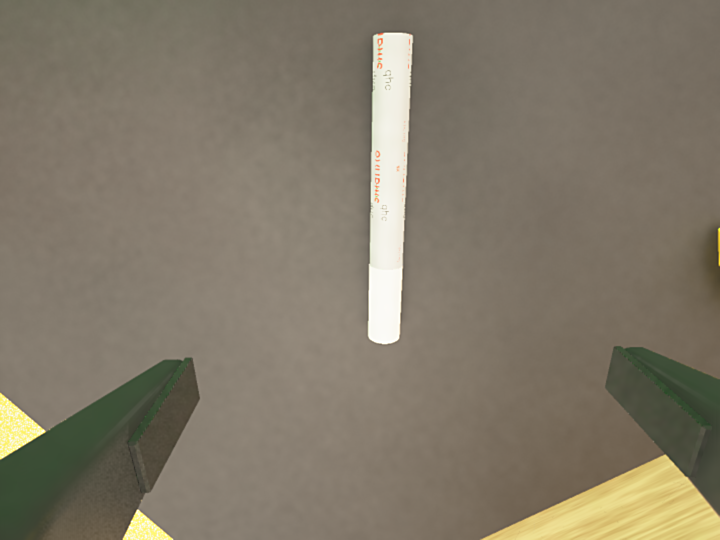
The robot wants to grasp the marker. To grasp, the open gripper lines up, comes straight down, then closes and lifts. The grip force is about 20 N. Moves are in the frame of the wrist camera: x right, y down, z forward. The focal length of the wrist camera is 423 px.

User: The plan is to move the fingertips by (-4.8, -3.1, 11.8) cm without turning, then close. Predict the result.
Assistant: A finger hits the marker on the way in.

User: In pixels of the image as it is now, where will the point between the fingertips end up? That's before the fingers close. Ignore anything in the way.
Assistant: (284, 255)

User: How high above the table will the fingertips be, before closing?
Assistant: 0.2 cm

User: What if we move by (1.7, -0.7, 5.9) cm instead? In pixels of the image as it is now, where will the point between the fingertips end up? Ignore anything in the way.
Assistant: (434, 314)

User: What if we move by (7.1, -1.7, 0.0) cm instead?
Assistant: (716, 298)

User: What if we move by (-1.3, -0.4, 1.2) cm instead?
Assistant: (346, 344)
